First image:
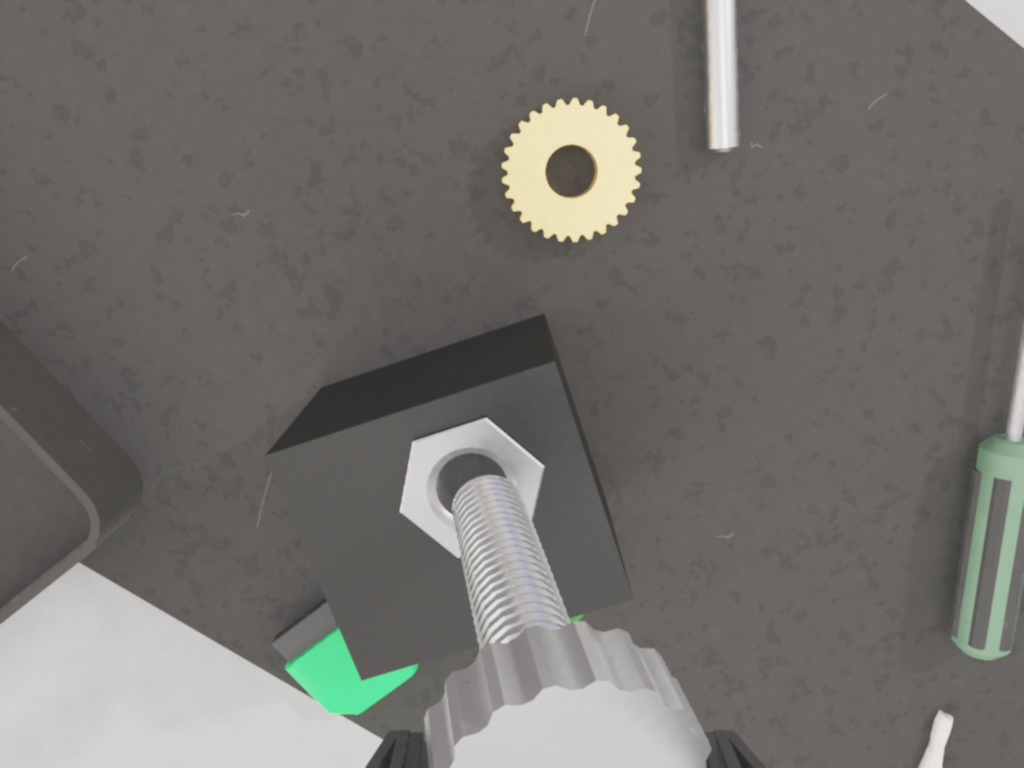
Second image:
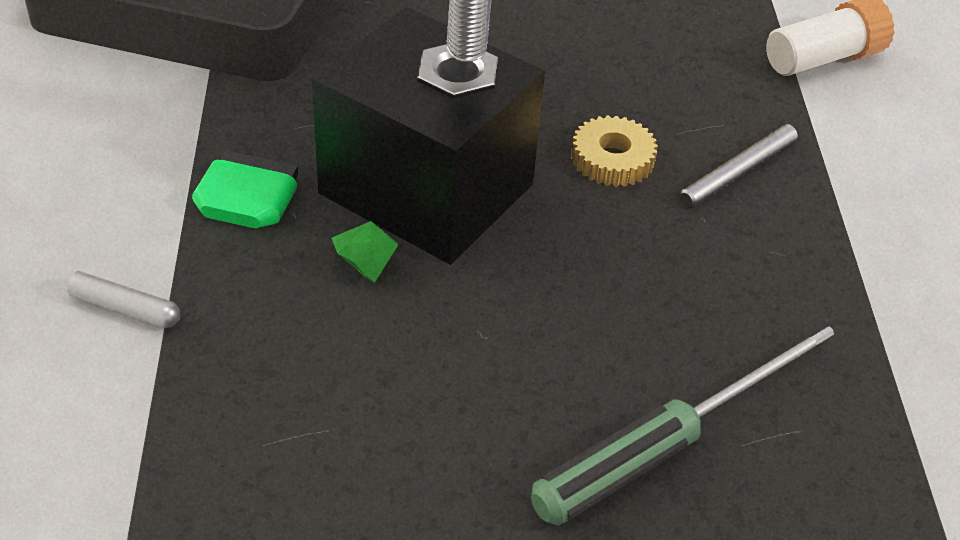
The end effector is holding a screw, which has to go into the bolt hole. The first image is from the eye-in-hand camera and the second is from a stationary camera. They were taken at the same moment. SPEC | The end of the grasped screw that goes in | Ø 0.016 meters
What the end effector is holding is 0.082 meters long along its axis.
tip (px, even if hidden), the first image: (487, 506)
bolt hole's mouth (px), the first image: (471, 490)
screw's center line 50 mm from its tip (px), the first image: (529, 650)
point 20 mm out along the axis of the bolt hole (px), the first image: (467, 526)
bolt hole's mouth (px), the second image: (458, 66)
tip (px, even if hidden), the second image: (466, 47)
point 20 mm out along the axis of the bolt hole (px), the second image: (460, 24)
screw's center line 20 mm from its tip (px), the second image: (469, 11)
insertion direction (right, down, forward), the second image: [-0.05, 0.69, 0.72]
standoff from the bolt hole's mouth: 11.2 mm
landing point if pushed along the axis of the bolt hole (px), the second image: (465, 70)
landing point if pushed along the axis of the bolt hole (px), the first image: (488, 487)

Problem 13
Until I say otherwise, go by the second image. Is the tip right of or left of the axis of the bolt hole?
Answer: right

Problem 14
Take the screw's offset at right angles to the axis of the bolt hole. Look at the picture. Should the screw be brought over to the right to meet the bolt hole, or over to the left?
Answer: left

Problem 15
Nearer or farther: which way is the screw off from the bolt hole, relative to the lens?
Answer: Nearer

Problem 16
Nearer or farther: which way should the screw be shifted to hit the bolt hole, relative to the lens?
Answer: Farther

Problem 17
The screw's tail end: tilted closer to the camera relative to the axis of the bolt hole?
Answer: yes

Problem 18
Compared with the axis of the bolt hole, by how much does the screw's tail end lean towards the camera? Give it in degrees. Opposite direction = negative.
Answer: 11

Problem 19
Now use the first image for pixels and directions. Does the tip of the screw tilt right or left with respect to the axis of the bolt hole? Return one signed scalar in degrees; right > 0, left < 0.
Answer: -10

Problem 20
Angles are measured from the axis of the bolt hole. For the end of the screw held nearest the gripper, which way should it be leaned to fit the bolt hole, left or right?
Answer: left
